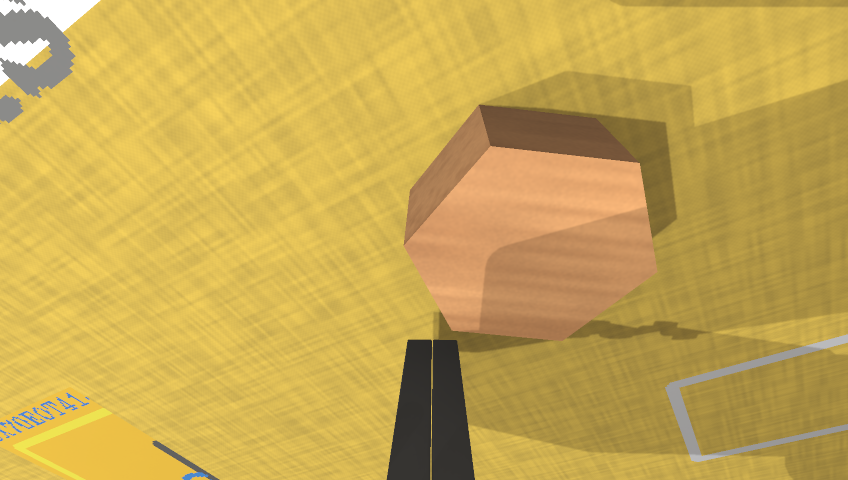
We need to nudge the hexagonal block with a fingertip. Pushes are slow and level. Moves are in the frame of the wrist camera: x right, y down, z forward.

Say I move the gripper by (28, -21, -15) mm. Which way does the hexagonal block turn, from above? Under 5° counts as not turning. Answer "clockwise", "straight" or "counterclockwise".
counterclockwise

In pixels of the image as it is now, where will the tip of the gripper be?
(572, 285)

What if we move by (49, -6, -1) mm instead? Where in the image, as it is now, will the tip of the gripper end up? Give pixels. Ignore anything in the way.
(638, 341)
